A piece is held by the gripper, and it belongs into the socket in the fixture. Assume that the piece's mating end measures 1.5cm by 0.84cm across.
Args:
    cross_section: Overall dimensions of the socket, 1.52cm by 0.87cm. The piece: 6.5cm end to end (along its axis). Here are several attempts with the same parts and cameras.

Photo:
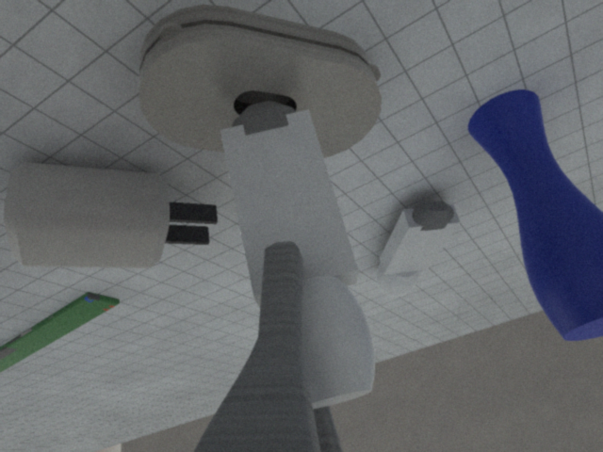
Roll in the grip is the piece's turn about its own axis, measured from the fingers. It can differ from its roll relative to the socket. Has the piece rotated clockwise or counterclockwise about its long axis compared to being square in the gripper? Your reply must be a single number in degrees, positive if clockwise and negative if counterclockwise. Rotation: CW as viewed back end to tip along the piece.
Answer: +5.7
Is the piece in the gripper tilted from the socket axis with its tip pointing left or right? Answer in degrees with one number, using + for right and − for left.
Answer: -3.8
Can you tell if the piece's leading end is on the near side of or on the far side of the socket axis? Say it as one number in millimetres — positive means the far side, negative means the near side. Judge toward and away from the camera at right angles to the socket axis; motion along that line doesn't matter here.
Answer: -1
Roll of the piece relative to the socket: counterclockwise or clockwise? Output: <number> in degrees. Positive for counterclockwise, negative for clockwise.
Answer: +25.7
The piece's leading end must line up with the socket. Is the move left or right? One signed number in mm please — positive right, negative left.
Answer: +1
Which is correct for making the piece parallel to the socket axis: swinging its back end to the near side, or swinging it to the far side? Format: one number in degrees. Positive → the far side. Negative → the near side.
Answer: -4.6
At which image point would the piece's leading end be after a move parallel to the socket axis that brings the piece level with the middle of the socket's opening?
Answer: [260, 103]
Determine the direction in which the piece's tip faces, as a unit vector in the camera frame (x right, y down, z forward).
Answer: [-0.23, -0.87, 0.43]

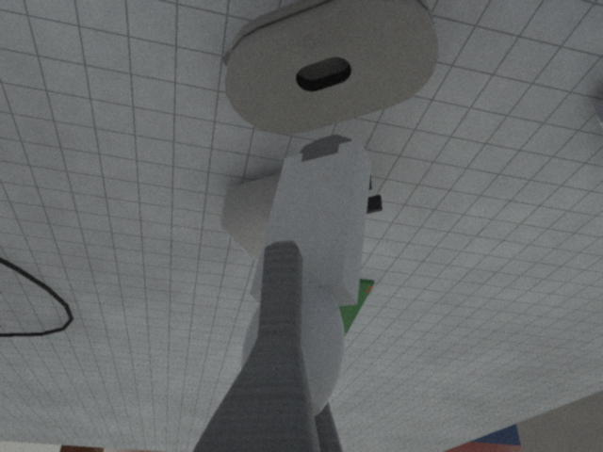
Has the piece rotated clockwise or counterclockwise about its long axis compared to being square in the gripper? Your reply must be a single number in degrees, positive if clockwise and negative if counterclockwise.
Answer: -15.3
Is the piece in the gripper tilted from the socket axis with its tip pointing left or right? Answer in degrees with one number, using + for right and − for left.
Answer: +7.8
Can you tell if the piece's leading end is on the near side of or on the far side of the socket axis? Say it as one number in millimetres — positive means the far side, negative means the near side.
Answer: +5
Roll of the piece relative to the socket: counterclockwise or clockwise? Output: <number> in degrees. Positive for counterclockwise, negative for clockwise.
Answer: +3.5
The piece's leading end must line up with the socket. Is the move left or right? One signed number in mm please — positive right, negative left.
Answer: -2
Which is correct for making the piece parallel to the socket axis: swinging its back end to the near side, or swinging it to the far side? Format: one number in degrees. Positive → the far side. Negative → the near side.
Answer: +3.1
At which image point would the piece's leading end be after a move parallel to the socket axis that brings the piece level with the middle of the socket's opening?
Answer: [329, 89]
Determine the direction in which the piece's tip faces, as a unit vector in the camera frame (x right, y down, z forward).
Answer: [0.16, -0.78, 0.60]
